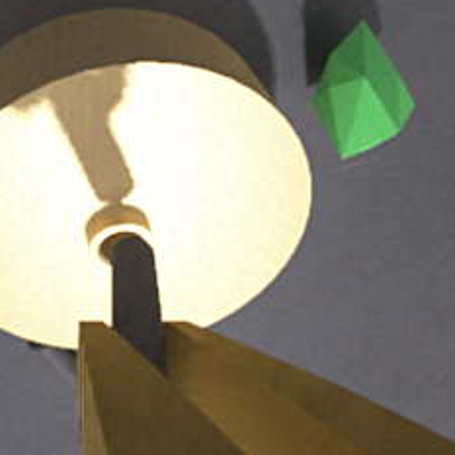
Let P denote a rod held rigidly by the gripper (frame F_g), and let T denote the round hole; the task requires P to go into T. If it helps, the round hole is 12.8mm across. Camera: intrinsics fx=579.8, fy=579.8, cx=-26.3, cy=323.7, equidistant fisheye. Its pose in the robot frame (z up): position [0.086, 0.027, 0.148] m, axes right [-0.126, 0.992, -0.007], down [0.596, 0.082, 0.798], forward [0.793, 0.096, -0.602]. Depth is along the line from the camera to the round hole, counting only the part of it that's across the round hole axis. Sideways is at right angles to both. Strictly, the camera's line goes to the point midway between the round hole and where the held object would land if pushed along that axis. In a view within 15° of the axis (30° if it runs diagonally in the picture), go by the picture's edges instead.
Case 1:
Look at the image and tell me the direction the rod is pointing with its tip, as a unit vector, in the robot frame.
[0.16, 0.19, -0.97]

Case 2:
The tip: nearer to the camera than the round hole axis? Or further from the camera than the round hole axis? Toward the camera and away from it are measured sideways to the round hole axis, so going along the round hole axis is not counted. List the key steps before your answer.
Tip at [132, 253], round hole at [122, 249]
Gap along the axis ≈ 8.6 mm
Pushed straight in, it lands at [127, 230]
Its miss has a component of 17.4 px nearer to the camera
Scale that way ≈ 2.55 px/mm
Offset = 17.4 / 2.55 = 6.8 mm
Final answer: Nearer

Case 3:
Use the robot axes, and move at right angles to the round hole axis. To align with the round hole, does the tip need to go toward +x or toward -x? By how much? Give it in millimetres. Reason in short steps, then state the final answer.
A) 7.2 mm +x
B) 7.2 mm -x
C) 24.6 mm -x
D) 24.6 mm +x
Move to the right ≈ -2.4 mm, along [-0.46, 0.89, 0.00]
Move further from the camera ≈ 6.8 mm, along [0.89, 0.46, 0.00]
x: -2.4 × -0.46 + 6.8 × 0.89 = 7.2 mm
Final answer: A

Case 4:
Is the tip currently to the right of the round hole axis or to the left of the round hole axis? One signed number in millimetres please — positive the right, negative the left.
2.4

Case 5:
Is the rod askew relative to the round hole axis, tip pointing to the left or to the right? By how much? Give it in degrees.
Right, 5°

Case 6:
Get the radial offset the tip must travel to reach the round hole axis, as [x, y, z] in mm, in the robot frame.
[7.2, 1.0, 0.0]

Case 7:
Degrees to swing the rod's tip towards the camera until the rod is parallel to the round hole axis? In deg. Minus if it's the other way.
13

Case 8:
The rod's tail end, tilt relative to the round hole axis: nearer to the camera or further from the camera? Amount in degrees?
Nearer, 13°

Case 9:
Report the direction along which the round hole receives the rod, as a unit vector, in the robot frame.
[0.00, 0.00, -1.00]

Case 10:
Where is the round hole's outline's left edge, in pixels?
[99, 254]

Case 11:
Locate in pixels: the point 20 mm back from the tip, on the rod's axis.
[135, 303]

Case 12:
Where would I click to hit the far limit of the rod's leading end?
[135, 268]

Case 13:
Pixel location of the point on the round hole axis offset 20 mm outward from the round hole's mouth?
[134, 305]

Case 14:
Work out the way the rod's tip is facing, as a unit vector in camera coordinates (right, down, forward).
[0.17, -0.67, 0.73]
